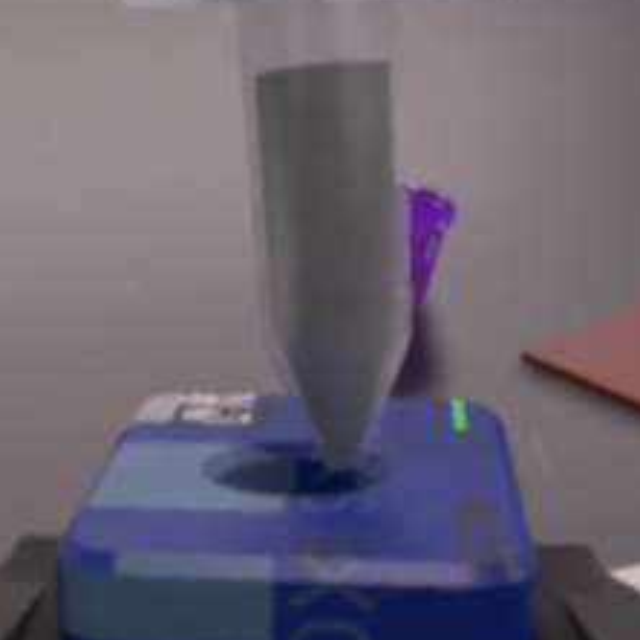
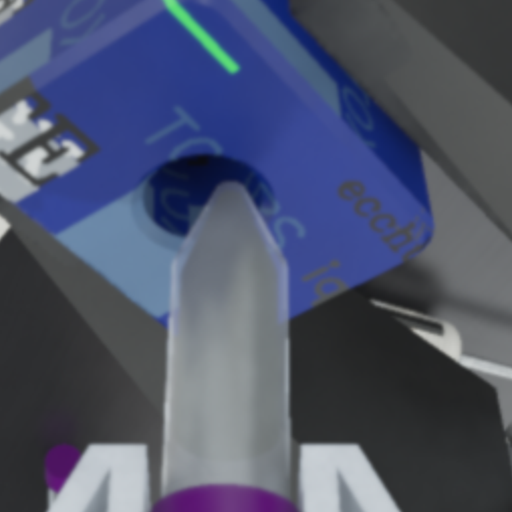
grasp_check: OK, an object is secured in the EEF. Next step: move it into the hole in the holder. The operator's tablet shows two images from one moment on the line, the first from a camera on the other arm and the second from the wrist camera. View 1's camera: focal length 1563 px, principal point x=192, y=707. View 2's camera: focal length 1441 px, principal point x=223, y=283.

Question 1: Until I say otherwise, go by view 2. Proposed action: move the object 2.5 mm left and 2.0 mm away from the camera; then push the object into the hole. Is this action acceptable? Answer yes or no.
No. Tilt the object's rear end 3° right and 4° towards the camera, pivoting on its tip. Then make that move, and slide it straight in.
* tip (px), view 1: x=344, y=464
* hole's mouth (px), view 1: x=296, y=467
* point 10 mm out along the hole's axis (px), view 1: x=299, y=317
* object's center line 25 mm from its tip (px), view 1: x=321, y=63
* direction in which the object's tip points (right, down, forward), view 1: [0.10, 0.89, 0.45]
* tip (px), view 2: x=230, y=190
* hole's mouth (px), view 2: x=203, y=206
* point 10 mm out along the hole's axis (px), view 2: x=206, y=291
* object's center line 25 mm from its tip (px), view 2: x=226, y=437
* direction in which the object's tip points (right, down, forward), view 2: [0.02, -0.80, 0.60]
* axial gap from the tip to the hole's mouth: 0.3 mm
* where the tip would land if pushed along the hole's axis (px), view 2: x=230, y=188
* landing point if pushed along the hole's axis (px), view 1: x=343, y=468
